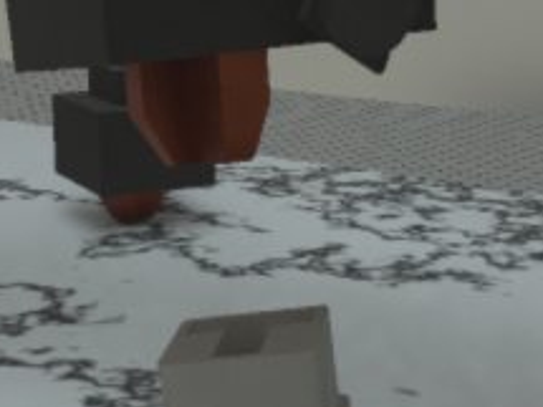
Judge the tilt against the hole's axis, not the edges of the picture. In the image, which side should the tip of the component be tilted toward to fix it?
Right
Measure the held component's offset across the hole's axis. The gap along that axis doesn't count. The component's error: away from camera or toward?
Toward the camera.
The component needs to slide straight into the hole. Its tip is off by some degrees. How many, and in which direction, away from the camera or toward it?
5 degrees, toward the camera.
